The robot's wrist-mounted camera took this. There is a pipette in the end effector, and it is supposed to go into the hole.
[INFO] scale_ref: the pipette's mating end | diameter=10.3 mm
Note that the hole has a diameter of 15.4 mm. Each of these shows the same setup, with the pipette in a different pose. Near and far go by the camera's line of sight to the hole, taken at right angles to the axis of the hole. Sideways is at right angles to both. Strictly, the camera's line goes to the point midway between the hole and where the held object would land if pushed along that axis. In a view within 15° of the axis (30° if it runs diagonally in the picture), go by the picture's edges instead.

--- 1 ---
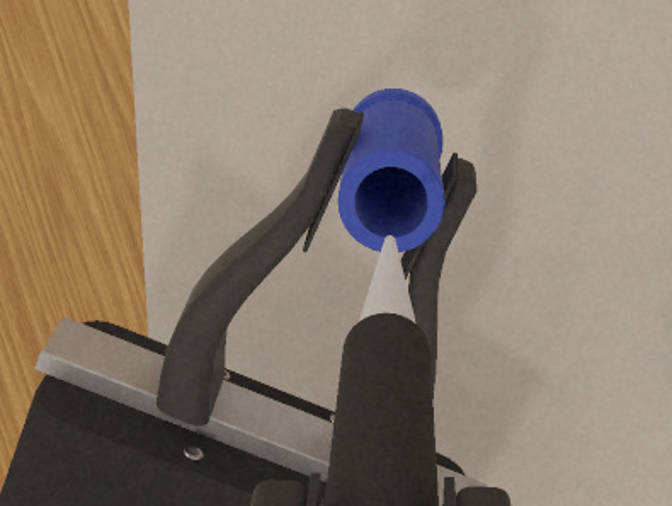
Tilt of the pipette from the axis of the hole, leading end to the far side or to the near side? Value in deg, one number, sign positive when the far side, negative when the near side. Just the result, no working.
0
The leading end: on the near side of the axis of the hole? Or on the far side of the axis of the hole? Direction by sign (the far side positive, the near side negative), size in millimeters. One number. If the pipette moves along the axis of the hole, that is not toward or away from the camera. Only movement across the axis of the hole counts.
0.0
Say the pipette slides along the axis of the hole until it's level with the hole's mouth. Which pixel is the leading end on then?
[391, 202]
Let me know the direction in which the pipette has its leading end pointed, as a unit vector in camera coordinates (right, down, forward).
[0.02, -0.36, 0.93]
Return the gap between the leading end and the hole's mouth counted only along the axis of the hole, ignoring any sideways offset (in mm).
26.4 mm

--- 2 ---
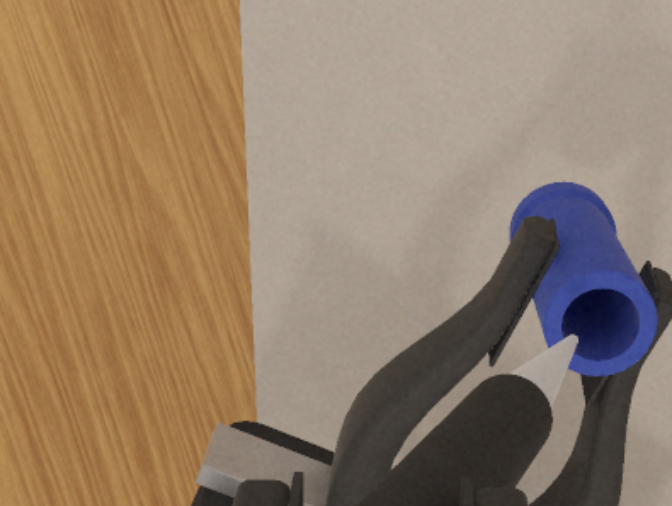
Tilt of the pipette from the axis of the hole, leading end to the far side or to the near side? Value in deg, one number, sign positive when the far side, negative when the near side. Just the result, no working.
16
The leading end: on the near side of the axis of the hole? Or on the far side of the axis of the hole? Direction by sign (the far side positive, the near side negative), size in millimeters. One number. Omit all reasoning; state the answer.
-4.1
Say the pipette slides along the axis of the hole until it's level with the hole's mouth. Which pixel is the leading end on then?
[565, 318]
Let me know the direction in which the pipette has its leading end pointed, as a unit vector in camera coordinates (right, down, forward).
[0.32, -0.18, 0.93]
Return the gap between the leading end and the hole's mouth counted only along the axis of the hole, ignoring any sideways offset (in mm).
11.3 mm

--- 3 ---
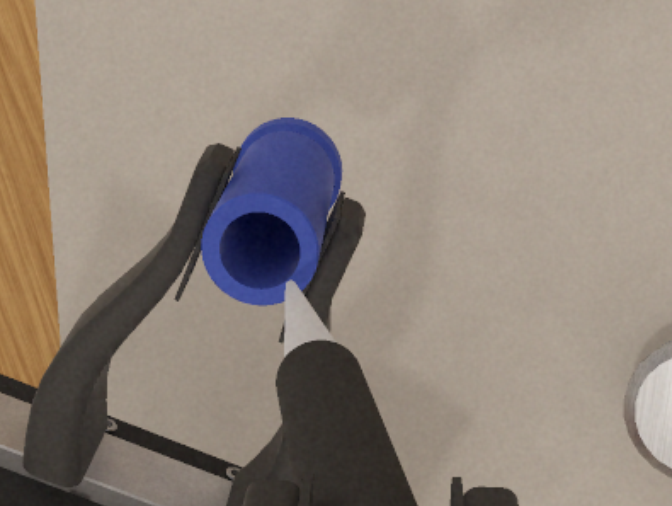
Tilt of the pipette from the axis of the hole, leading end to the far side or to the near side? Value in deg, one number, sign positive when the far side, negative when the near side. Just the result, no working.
7
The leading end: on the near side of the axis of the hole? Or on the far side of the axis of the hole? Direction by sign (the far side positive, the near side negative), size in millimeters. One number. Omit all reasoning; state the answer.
4.1
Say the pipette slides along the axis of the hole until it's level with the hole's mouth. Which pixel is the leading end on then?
[291, 282]
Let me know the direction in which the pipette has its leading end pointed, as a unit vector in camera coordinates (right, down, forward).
[-0.15, -0.28, 0.95]
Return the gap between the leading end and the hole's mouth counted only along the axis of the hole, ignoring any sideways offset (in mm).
2.0 mm

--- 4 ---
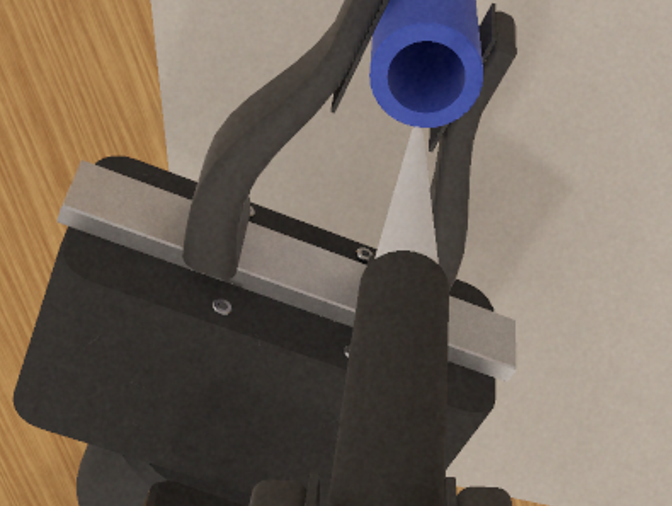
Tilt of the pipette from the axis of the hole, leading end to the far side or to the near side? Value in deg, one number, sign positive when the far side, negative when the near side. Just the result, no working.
4
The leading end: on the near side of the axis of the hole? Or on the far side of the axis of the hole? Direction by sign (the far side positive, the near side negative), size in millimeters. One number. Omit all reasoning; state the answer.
-0.5
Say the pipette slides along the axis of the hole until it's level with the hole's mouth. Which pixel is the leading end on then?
[417, 75]
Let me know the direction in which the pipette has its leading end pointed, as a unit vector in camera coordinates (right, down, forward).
[0.06, -0.54, 0.84]
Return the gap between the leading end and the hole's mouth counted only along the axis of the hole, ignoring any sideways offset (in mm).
23.4 mm

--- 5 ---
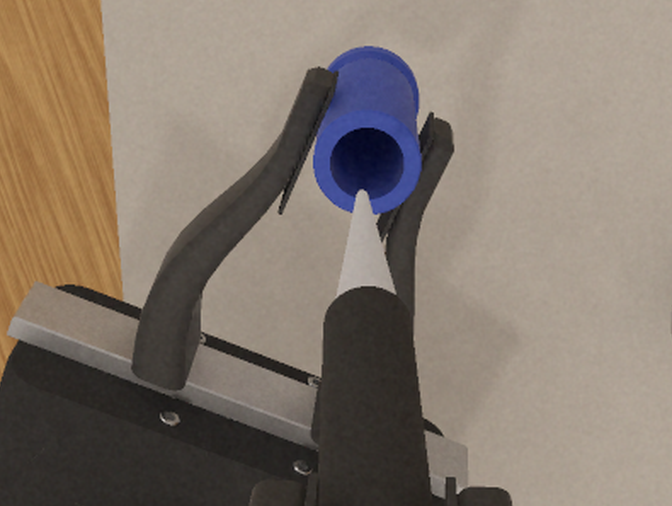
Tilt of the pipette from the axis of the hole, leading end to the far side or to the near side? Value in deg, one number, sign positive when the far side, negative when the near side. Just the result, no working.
-3
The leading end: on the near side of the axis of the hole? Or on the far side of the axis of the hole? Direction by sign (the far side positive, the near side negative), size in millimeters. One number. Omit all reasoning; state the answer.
-1.4
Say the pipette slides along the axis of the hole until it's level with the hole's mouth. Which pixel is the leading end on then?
[363, 157]
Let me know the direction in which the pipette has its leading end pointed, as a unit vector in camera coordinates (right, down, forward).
[-0.03, -0.44, 0.90]
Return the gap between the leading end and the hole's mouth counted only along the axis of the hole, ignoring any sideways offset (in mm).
25.9 mm
